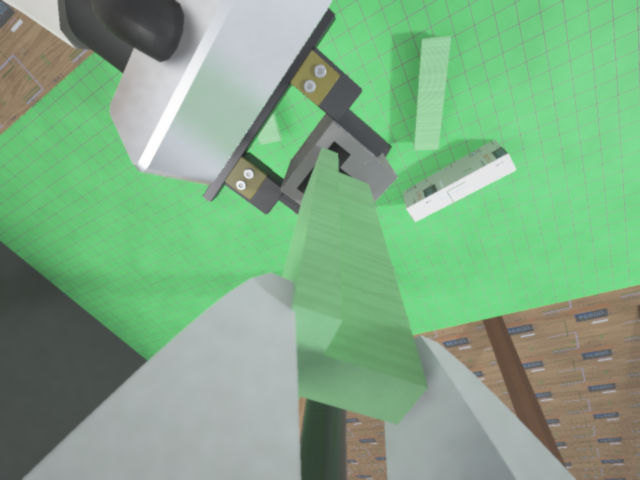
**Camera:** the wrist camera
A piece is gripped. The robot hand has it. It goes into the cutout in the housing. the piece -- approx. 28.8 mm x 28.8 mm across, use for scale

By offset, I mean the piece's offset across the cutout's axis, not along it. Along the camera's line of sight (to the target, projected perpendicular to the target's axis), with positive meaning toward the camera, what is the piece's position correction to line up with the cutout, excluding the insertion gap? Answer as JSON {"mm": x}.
{"mm": -0.9}
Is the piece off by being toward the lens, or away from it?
Toward the lens, 0.9 mm.
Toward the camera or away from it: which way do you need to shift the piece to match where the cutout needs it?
Away
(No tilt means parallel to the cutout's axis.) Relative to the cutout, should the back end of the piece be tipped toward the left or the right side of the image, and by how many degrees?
Toward the right side, 2 degrees
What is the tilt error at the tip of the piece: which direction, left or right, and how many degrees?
Right, 2°
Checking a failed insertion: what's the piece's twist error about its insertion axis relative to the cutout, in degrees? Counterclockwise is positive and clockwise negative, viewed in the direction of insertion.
17°
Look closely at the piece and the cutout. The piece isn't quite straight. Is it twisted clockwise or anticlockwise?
anticlockwise
